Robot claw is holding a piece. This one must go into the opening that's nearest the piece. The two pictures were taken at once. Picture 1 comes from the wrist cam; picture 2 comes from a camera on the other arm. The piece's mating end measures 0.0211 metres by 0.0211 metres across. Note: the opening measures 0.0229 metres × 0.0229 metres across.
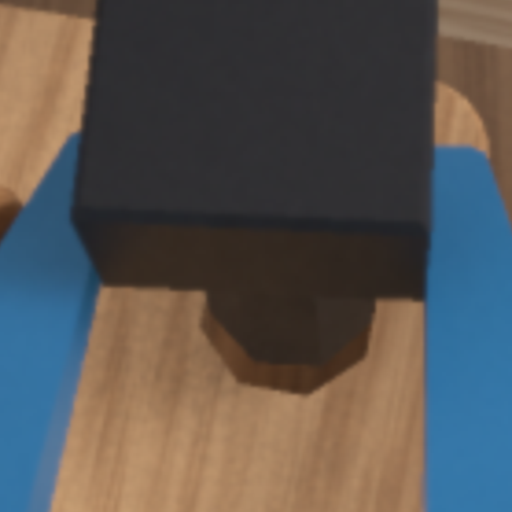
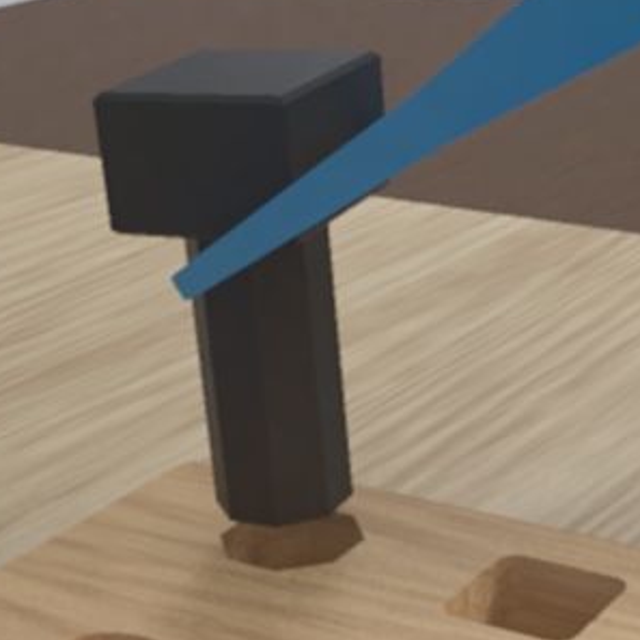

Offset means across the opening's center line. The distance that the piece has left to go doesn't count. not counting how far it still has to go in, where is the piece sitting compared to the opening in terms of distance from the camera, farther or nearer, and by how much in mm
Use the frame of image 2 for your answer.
farther, 1.3 mm

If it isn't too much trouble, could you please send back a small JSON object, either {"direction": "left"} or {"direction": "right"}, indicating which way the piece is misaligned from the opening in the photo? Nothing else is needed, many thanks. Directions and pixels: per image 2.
{"direction": "left"}
